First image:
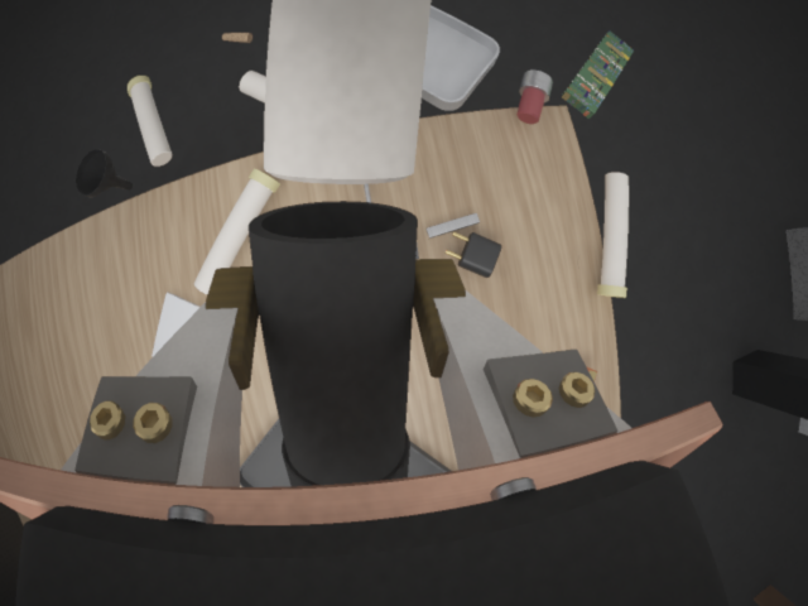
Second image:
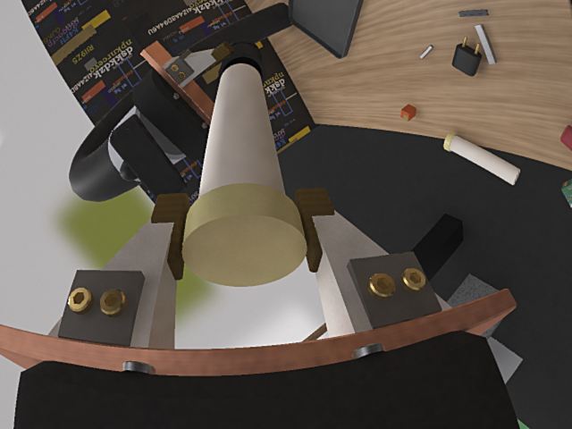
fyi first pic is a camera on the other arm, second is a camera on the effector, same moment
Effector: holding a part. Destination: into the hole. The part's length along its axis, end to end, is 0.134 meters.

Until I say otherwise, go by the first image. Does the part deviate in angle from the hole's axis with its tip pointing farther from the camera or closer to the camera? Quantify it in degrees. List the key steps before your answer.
If it were straight, the part would be seen about 83° from end-on
It's seen about 81° from end-on
Its rear end leans 83 - 81 = 2° closer to the camera, so its tip points farther from the camera
=> Farther, 2°
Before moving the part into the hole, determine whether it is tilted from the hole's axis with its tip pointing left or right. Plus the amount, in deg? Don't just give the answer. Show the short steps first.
Tip at (339, 171)
20 mm back along its center line: (345, 62)
If it were straight, that would be at (340, 63)
The difference has a component of 5.0 px right
At about 5.77 px/mm, that's 5.0 / 5.77 = 0.9 mm
Its rear end leans asin(0.9 / 20) = 3° that way, so its tip points left
=> Left, 3°
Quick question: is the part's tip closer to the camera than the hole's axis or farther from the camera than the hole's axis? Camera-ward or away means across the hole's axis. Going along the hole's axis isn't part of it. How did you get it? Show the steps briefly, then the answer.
The first image: tip at (339, 171), hole at (332, 217)
The second image: tip at (240, 82), hole at (242, 76)
Let g be the gap along the axis, d the offset away from the first image's camera, and s the offset to the right in the first image
s ≈ 1.2 mm
In the first image it looks 8.4 mm out along the axis: 0.97 g + 0.24 d = 8.4
In the second image it looks -0.9 mm across the axis (right is positive): 0.82 d + 0.58 s = -0.9
Solving: g = 9.1 mm, d = -1.9 mm
=> Closer
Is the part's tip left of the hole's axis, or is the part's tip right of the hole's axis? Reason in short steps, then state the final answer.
Tip at (339, 171), hole at (332, 217)
Gap along the axis ≈ 9.1 mm
Pushed straight in, it lands at (339, 220)
Its miss has a component of 6.5 px right
Scale that way ≈ 5.25 px/mm
Offset = 6.5 / 5.25 = 1.2 mm
=> Right
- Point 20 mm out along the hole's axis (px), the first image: (332, 113)
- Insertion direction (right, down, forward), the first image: [-0.04, 0.89, 0.45]
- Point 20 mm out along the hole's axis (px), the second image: (242, 83)
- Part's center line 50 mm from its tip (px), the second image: (240, 113)
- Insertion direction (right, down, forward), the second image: [-0.15, -0.69, 0.71]
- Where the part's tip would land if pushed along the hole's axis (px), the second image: (240, 79)
